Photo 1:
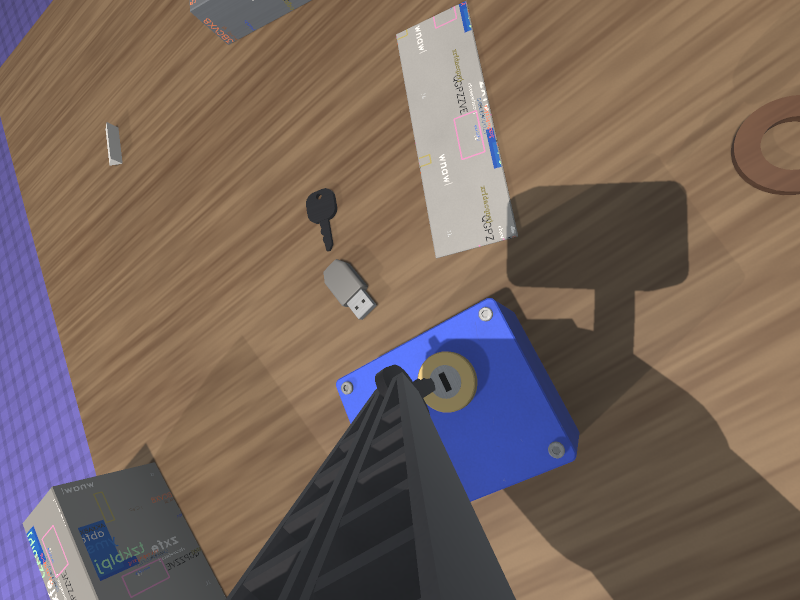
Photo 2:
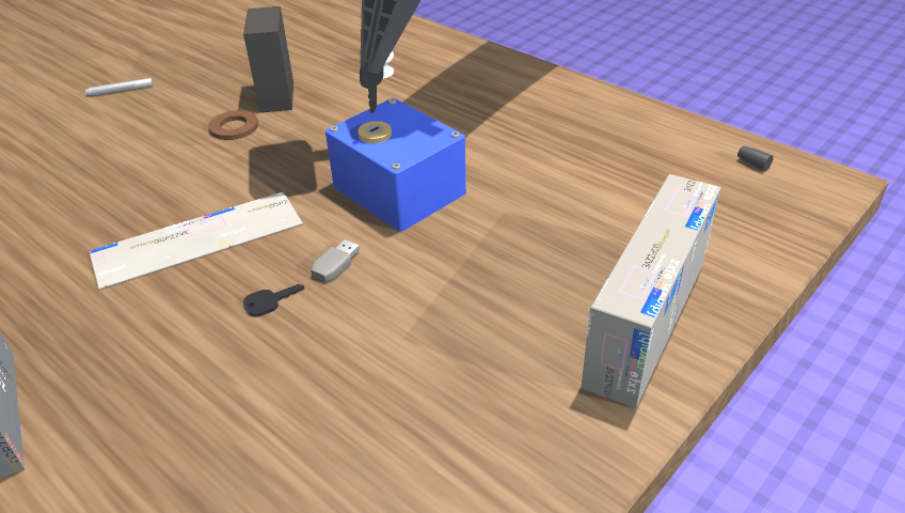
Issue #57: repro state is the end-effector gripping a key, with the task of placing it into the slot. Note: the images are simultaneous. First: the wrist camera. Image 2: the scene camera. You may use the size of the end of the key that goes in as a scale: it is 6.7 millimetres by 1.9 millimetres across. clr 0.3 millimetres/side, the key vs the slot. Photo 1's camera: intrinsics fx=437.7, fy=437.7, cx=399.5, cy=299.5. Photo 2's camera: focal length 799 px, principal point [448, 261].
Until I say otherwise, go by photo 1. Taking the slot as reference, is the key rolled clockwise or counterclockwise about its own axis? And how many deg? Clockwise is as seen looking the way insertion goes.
6 deg counterclockwise

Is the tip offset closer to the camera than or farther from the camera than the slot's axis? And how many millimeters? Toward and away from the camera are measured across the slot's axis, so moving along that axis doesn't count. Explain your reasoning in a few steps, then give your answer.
Photo 1: tip at [430, 381], slot at [445, 381]
Photo 2: tip at [372, 112], slot at [374, 129]
Let g be the gap along the axis, d the offset away from photo 1's camera, and s the offset downward in photo 1
s ≈ -0.7 mm
In photo 1 it looks 5.1 mm out along the axis: 0.3 g + 0.95 d + 0.01 s = 5.1
In photo 2 it looks 11.4 mm out along the axis: 0.86 g - 0.49 d + 0.17 s = 11.4
Solving: g = 13.9 mm, d = 1.0 mm
Answer: 1.0 mm farther

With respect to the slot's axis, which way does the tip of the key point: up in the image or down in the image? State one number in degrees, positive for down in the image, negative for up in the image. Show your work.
Tip at [430, 381]
10 mm back along its center line: [422, 386]
If it were straight, that would be at [420, 383]
The difference has a component of 3.4 px down in the image
At about 3.05 px/mm, that's 3.4 / 3.05 = 1.1 mm
Its back end leans asin(1.1 / 10) = 6° that way, so its tip points up in the image
Answer: -6
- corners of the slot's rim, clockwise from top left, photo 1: [438, 374], [443, 371], [452, 389], [446, 392]
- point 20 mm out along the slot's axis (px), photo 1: [427, 384]
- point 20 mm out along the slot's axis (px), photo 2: [371, 103]
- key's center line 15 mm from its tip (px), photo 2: [371, 92]
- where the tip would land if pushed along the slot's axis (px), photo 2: [373, 130]
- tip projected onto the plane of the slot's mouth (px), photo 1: [442, 380]

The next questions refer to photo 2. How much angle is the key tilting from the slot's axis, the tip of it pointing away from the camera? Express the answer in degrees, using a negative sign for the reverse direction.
-4

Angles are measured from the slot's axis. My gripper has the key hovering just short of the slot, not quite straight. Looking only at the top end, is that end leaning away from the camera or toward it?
Away from the camera.

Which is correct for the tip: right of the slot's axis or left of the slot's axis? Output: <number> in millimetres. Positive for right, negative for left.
-0.4

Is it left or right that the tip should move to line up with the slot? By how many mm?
0.4 mm right

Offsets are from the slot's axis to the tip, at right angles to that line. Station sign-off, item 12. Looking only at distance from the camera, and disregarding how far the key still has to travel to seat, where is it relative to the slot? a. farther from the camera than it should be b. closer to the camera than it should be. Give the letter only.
b

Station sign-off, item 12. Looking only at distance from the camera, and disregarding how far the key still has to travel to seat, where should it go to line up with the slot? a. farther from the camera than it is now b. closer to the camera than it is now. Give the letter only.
a
